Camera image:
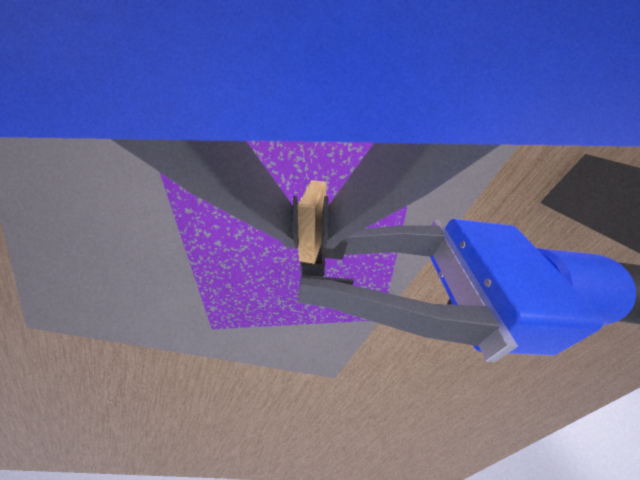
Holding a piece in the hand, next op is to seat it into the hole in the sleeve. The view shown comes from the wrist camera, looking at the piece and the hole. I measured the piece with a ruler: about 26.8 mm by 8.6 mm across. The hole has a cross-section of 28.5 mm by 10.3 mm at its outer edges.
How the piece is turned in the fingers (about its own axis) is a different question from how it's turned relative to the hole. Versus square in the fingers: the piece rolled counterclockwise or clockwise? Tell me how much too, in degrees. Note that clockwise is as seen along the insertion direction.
Clockwise, 14 degrees
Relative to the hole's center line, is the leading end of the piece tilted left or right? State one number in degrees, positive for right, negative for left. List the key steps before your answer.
Leading end at (312, 248)
30 mm back along its center line: (312, 203)
If it were straight, that would be at (313, 205)
The difference has a component of 0.3 px left
At about 1.96 px/mm, that's 0.3 / 1.96 = 0.2 mm
Its rear end leans asin(0.2 / 30) = 0° that way
=> 0
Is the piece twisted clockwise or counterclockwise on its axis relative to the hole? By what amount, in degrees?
Clockwise, 14 degrees
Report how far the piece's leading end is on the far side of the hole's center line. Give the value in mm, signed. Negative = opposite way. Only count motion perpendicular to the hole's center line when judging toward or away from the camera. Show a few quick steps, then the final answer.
Leading end at (312, 248), hole at (312, 246)
Gap along the axis ≈ 2.1 mm
Pushed straight in, it lands at (312, 250)
Its miss has a component of 4.3 px toward the camera
Scale that way ≈ 1.16 px/mm
Offset = 4.3 / 1.16 = 3.7 mm
=> -3.7
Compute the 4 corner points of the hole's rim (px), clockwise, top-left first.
(304, 231), (320, 231), (322, 263), (303, 263)
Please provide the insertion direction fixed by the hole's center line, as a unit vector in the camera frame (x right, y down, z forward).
[-0.03, 0.74, 0.67]
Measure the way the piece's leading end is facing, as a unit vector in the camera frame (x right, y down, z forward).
[-0.02, 0.78, 0.63]
